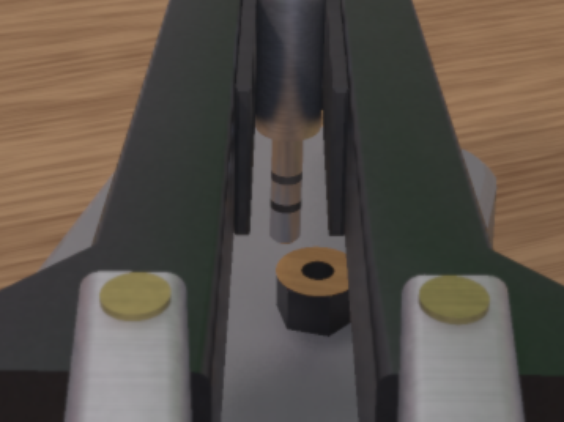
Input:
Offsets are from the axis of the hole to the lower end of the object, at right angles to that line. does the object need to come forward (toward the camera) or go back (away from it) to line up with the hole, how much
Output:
back, 3.8 mm

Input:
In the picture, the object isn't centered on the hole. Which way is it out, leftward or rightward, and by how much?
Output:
Leftward, 3.9 mm

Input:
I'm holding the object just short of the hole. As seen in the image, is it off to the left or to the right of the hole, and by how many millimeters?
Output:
To the left, 3.9 mm
